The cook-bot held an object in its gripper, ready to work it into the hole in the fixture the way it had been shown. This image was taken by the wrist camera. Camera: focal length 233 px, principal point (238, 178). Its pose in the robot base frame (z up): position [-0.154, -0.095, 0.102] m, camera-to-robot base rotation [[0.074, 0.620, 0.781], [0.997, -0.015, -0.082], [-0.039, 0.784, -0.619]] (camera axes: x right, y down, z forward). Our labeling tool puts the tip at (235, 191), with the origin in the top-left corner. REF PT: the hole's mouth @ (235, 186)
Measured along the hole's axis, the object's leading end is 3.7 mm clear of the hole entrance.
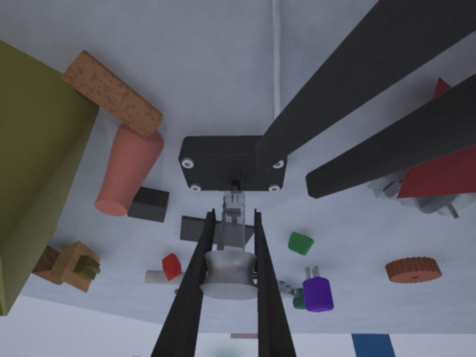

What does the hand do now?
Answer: It's lined up and straight, so slide it straight in.
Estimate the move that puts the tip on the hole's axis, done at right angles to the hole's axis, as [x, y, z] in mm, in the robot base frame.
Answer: [0.0, 0.0, 0.0]
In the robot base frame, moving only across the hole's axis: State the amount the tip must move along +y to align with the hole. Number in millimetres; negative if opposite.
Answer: 0
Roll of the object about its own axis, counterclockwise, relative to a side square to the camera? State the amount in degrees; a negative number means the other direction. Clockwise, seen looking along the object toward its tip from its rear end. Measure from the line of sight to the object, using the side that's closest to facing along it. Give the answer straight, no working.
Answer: 5.0
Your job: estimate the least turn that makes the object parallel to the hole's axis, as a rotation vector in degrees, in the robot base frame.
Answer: [0, 0, 0]
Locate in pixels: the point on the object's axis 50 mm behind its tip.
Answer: (230, 283)
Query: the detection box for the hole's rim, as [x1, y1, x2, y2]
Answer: [231, 179, 240, 192]
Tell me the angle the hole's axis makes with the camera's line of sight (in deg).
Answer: 53.7 degrees
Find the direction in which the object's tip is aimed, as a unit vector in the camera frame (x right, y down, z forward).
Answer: [0.04, -0.78, 0.62]
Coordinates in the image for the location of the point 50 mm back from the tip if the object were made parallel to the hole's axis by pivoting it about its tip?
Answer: (230, 283)
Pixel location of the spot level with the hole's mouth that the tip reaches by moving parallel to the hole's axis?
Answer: (235, 186)
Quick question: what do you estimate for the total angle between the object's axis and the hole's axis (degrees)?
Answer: 0.0 degrees
